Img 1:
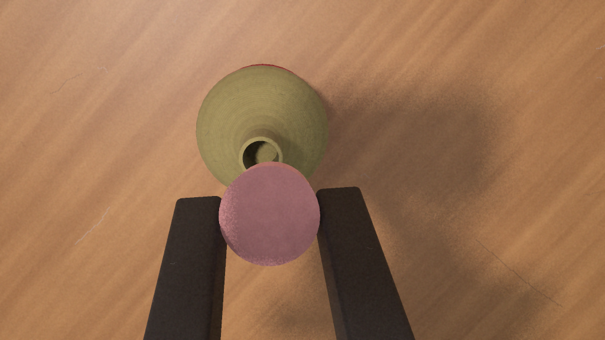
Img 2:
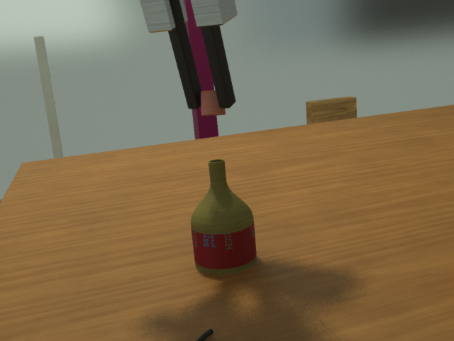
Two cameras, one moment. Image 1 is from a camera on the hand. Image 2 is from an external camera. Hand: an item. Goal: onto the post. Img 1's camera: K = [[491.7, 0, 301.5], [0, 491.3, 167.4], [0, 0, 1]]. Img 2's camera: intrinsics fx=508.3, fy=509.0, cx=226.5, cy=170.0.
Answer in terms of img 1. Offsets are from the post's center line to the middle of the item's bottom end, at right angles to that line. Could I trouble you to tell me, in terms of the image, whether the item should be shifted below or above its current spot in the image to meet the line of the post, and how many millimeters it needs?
Above, 2 mm
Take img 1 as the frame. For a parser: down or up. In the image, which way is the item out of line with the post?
down
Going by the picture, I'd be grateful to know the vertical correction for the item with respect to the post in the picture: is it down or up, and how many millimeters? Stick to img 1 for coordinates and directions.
Up, 2 mm
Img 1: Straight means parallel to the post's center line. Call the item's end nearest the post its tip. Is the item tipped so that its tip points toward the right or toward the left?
Its tip points toward the right.
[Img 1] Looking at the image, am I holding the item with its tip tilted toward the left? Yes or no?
No
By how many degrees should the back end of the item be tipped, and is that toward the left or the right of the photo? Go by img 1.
1.5°, toward the right.
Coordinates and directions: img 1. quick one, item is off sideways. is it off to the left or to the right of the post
to the right
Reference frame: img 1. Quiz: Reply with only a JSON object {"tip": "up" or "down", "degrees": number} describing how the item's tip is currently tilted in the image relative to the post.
{"tip": "down", "degrees": 9.5}
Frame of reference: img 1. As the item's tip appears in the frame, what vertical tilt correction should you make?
Tip tilted up
